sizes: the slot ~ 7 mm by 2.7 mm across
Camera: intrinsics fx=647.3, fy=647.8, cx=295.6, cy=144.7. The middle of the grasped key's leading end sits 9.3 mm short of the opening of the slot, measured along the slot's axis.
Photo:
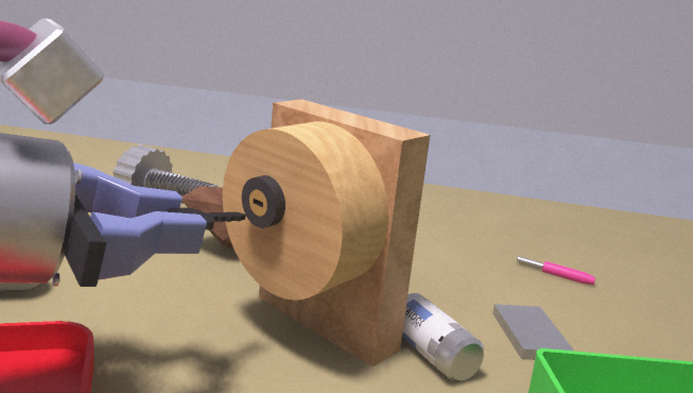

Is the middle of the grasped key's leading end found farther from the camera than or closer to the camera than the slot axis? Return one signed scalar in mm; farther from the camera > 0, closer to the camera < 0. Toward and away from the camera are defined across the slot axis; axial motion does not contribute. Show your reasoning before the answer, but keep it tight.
Tip at (244, 216), slot at (258, 202)
Gap along the axis ≈ 9.3 mm
Pushed straight in, it lands at (259, 212)
Its miss has a component of 1.5 px farther from the camera
Scale that way ≈ 1.35 px/mm
Offset = 1.5 / 1.35 = 1.1 mm
=> 1.1

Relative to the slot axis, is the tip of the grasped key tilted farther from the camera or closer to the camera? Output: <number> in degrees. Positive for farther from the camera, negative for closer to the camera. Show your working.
If it were straight, the grasped key would be seen about 52° from end-on
It's seen about 47° from end-on
Its tail end leans 52 - 47 = 5° closer to the camera, so its tip points farther from the camera
=> 5

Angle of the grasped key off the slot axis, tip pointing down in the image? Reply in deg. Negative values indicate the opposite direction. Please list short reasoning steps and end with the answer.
Tip at (244, 216)
20 mm back along its center line: (211, 217)
If it were straight, that would be at (209, 225)
The difference has a component of 7.5 px up in the image
At about 2.28 px/mm, that's 7.5 / 2.28 = 3.3 mm
Its tail end leans asin(3.3 / 20) = 9° that way, so its tip points down in the image
=> 9

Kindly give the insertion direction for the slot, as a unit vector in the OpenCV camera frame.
[0.71, -0.13, 0.69]

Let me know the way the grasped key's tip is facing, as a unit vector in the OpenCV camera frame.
[0.67, 0.05, 0.74]
